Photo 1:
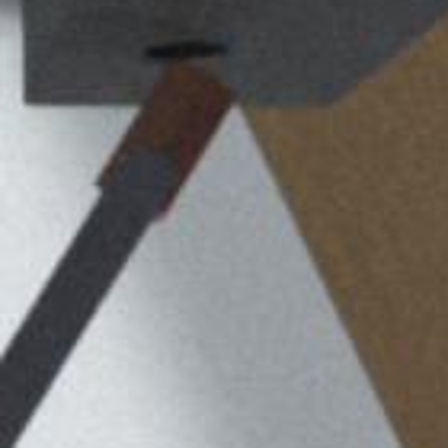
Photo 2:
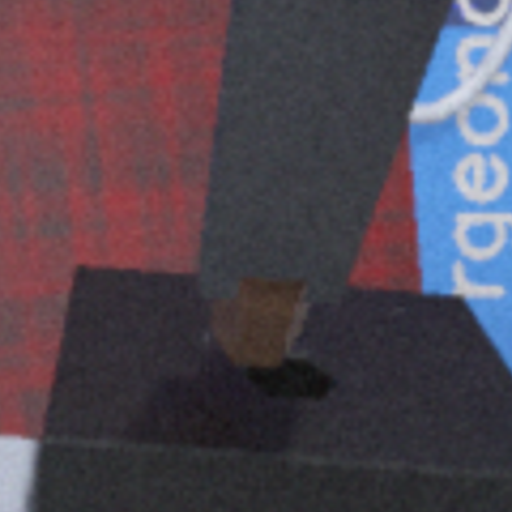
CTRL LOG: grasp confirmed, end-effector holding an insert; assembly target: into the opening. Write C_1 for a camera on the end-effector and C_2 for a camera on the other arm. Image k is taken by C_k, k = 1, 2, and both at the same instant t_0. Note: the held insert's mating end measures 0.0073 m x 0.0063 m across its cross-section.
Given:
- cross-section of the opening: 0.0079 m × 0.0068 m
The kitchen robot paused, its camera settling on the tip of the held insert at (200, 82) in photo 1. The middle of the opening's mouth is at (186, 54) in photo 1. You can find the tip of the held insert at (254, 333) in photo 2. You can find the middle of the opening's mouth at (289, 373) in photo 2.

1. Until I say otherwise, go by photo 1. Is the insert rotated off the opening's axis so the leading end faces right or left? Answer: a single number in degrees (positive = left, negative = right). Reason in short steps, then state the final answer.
Leading end at (200, 82)
30 mm back along its center line: (14, 388)
If it were straight, that would be at (214, 447)
The difference has a component of 195.2 px left
At about 12.65 px/mm, that's 195.2 / 12.65 = 15.4 mm
Its tail end leans asin(15.4 / 30) = 31° that way, so its leading end points right
Answer: -31
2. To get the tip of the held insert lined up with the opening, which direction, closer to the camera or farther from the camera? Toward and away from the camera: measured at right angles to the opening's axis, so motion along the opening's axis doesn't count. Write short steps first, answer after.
Photo 1: leading end at (200, 82), opening at (186, 54)
Photo 2: leading end at (254, 333), opening at (289, 373)
Let g be the gap along the axis, d the offset away from photo 1's camera, and s the offset to the right in photo 1
s ≈ 1.1 mm
In photo 1 it looks 2.4 mm out along the axis: 0.97 g + 0.25 d = 2.4
In photo 2 it looks -3.3 mm across the axis (right is positive): 0.91 d - 0.41 s = -3.3
Solving: g = 3.3 mm, d = -3.1 mm
Answer: farther
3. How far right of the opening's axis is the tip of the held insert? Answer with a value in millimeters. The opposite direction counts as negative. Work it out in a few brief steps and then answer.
Leading end at (200, 82), opening at (186, 54)
Gap along the axis ≈ 3.3 mm
Pushed straight in, it lands at (198, 44)
Its miss has a component of 12.8 px right
Scale that way ≈ 12.11 px/mm
Offset = 12.8 / 12.11 = 1.1 mm
Answer: 1.1
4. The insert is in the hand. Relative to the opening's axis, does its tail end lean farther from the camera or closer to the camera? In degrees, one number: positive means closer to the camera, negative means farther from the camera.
10
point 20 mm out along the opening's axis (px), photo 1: (195, 286)
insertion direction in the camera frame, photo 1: [0.00, -0.99, 0.17]
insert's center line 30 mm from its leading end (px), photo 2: (317, 70)
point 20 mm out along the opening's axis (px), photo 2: (327, 142)
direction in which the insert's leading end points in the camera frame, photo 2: [-0.01, 0.55, 0.83]
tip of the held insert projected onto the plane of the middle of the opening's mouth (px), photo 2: (249, 368)
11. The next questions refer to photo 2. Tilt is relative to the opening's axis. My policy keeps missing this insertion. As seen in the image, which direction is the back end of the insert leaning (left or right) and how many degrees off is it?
Right, 3 degrees
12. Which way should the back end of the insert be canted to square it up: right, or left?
It should be canted left.
